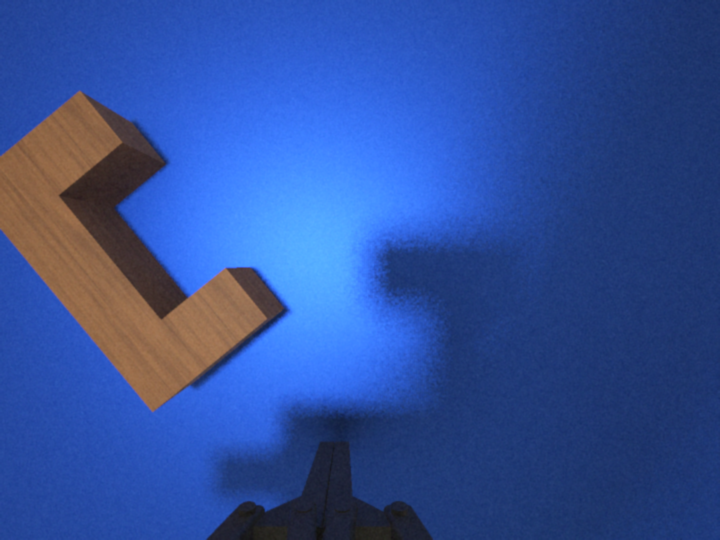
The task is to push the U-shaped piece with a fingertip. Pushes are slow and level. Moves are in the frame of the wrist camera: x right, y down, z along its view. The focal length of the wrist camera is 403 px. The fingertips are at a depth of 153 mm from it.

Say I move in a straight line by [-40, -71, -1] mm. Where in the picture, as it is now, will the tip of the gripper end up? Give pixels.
[227, 273]

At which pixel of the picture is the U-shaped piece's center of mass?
[130, 261]

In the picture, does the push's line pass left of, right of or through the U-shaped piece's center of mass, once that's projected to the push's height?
Right of it

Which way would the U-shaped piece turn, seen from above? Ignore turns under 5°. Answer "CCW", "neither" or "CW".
CCW

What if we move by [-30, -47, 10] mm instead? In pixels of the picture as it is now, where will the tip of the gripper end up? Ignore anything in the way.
[261, 331]

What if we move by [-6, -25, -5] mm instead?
[318, 397]
